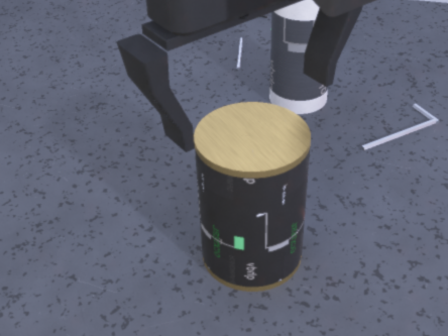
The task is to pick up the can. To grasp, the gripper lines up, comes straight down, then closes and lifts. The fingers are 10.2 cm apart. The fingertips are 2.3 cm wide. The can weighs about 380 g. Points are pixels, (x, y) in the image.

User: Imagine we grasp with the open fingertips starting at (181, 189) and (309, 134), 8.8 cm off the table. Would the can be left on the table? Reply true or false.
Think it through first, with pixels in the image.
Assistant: Way in: clear.
The fingers overlap it by 2.2 cm from their tips.
Width at the pads: 7.3 cm
Once gripped, the pads press on it head-on.
Weight: about 380 g
Center of mass: (251, 198), 0.2 cm horizontally from the middle of where it's gripped
The pads can hold that.
Answer: false
